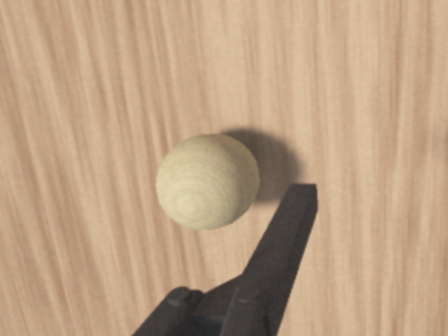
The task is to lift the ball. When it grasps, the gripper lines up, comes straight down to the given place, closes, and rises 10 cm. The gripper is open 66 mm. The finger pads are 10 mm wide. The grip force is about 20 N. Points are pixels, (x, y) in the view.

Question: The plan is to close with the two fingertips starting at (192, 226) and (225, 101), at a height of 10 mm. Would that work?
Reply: Yes.
